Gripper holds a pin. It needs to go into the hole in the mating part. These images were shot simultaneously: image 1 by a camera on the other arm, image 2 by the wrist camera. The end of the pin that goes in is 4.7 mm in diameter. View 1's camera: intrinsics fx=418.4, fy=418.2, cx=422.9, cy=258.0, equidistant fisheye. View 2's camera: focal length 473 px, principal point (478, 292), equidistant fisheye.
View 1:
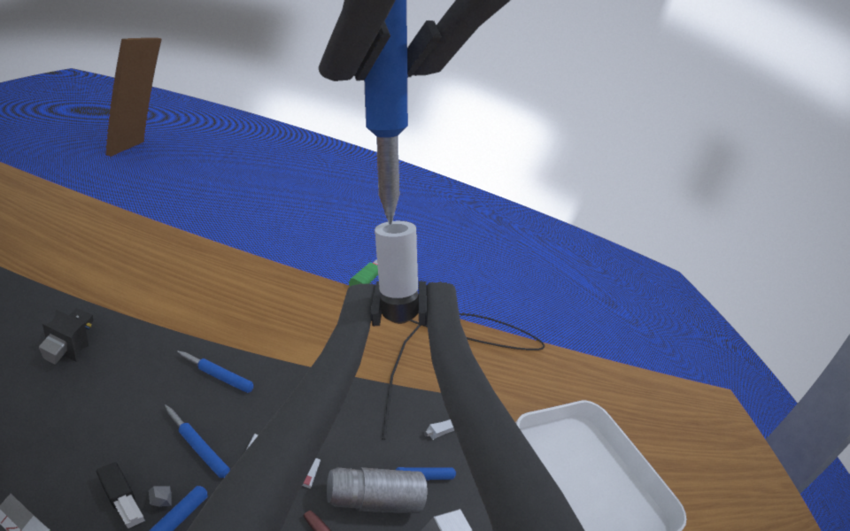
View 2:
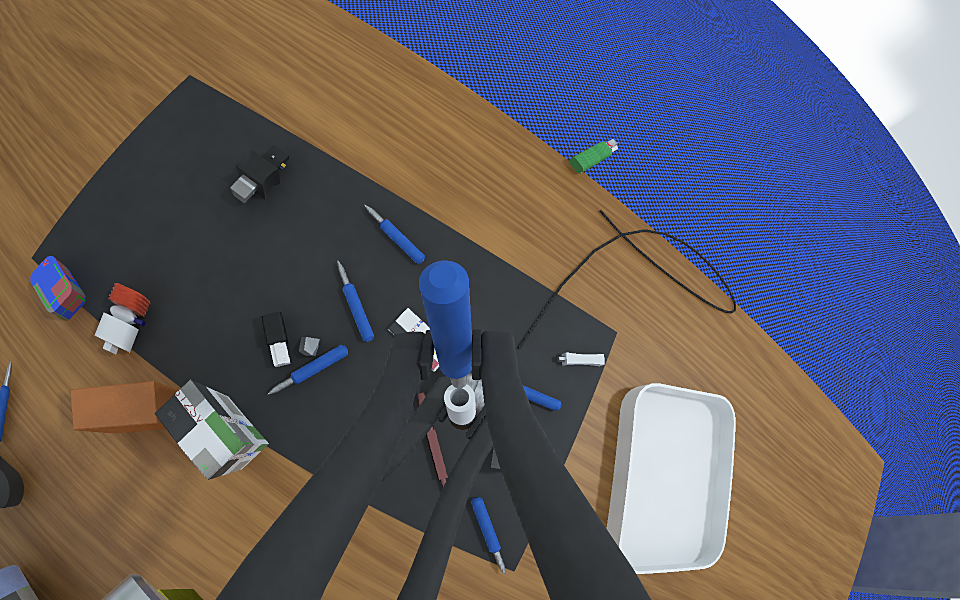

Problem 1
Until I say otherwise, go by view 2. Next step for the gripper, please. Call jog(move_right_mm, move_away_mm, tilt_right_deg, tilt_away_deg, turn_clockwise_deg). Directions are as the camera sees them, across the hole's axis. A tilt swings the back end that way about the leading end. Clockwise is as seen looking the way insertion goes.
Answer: jog(-0.7, -2.9, 0, 2, 0)
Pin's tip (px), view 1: (390, 223)
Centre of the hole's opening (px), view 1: (395, 228)
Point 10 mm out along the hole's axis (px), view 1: (393, 185)
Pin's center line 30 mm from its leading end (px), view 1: (386, 91)
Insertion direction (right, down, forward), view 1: [0.02, 0.89, 0.45]
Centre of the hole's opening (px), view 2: (459, 397)
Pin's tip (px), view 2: (460, 387)
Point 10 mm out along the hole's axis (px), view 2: (457, 386)
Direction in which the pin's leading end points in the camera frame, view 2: [0.01, 0.48, 0.88]
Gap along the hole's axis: 0.2 mm
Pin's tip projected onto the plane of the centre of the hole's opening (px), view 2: (460, 388)
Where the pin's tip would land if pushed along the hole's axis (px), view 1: (390, 224)
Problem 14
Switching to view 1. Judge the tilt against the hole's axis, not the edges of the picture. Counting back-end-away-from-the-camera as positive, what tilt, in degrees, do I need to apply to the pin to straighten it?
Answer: 2 degrees
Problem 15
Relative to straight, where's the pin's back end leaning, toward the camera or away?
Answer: It's leaning toward the camera.
